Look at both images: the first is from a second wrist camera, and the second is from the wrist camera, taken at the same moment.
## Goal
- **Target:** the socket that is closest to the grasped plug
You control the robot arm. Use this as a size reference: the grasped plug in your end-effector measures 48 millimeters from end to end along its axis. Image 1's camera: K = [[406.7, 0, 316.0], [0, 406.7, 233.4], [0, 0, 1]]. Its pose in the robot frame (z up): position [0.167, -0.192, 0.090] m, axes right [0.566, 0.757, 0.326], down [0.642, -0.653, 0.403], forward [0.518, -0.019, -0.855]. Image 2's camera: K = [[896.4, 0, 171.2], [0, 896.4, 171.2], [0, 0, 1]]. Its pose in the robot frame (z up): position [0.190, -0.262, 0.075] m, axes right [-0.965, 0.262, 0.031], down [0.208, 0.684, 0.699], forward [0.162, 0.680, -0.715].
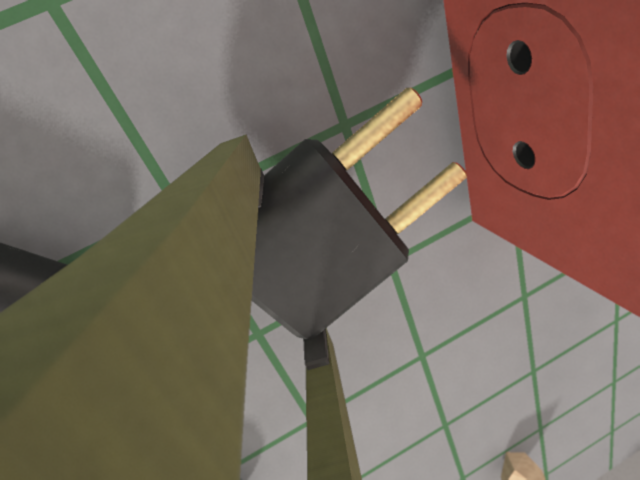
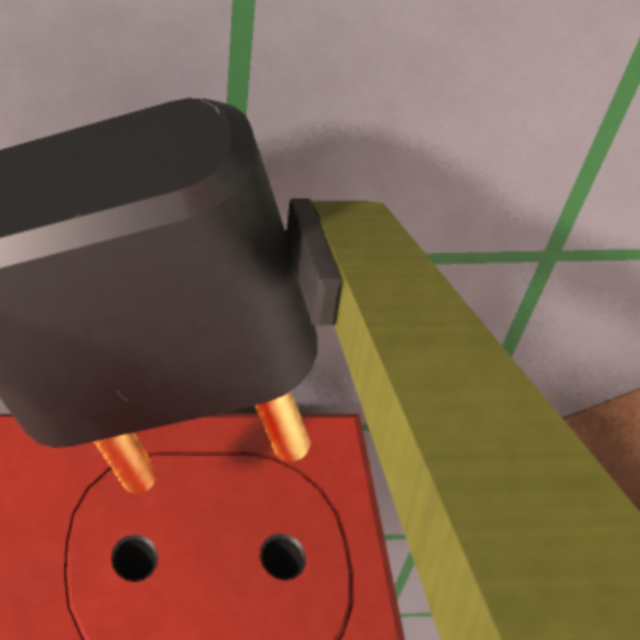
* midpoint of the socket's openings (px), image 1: (521,109)
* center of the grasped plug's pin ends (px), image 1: (439,134)
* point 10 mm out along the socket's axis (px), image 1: (477,129)
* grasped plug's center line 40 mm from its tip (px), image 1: (286,264)
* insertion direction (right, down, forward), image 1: [0.90, -0.42, 0.14]
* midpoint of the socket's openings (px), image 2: (209,557)
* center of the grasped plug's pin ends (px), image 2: (215,463)
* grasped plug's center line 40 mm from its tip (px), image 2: (99,237)
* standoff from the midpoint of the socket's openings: 15 mm
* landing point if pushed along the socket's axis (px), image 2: (206,517)
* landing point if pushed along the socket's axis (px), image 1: (501,106)
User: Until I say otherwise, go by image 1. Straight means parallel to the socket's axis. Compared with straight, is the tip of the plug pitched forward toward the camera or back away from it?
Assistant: The tip is pitched forward toward the camera.
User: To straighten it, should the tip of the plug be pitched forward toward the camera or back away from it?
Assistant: The tip should be pitched back away from the camera.
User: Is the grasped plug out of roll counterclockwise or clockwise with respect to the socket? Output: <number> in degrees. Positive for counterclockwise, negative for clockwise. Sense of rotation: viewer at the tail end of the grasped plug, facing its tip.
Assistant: +1
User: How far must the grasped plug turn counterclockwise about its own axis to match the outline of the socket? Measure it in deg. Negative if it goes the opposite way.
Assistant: -1
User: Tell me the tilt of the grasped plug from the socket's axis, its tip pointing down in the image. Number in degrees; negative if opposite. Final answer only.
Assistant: -16
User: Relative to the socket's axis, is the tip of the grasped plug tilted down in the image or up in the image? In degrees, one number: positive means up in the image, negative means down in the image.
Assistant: +16
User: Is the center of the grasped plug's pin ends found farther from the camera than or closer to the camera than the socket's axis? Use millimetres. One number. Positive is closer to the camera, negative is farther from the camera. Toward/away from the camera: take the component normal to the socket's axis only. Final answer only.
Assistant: -5
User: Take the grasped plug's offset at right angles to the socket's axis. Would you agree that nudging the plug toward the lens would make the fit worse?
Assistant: No
